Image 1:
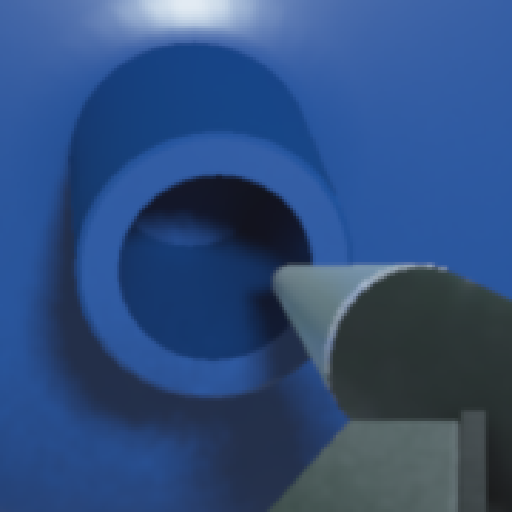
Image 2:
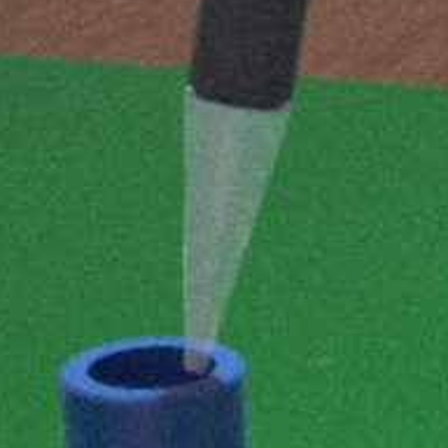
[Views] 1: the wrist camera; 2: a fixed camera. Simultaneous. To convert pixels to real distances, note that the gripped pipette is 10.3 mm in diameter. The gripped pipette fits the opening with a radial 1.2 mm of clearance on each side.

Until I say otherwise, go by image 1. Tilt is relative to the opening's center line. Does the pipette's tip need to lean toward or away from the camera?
It needs to lean toward the camera.

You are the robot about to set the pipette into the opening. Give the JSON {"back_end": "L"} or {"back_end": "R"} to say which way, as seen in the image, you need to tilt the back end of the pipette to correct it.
{"back_end": "L"}

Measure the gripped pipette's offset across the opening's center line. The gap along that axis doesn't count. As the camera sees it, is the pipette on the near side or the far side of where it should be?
the far side

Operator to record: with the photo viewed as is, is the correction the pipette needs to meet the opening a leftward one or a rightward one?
Leftward
